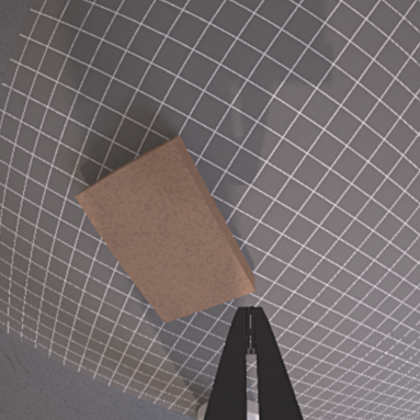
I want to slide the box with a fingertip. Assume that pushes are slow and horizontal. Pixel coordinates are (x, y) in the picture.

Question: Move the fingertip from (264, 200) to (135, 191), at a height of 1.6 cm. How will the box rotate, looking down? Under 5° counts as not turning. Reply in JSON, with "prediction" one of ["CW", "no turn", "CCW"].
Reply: {"prediction": "CCW"}
